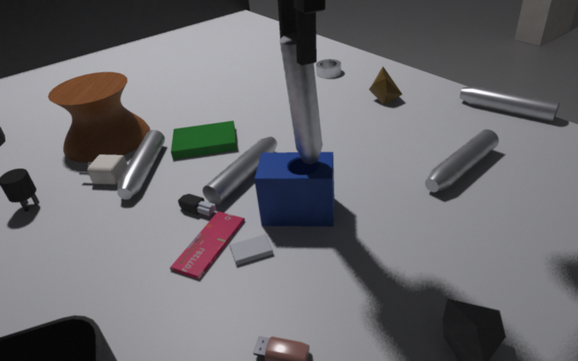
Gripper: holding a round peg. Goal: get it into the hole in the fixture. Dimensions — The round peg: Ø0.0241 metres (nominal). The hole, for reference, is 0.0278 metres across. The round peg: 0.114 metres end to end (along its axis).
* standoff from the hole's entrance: 5.1 mm
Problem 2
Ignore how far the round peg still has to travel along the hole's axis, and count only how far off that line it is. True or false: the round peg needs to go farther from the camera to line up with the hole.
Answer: False
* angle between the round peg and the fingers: 5.7°
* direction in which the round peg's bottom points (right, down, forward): [0.13, 0.77, 0.62]
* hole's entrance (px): (303, 165)
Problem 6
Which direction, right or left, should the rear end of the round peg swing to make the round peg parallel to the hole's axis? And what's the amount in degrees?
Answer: right, 3.2°
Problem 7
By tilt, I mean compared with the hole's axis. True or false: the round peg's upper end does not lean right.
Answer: true
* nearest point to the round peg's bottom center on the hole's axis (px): (302, 160)
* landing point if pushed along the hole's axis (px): (311, 163)
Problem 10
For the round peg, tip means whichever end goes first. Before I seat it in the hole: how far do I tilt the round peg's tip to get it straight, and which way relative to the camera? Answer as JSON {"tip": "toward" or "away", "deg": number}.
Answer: {"tip": "toward", "deg": 2.2}
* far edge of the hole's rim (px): (302, 157)
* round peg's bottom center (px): (310, 158)
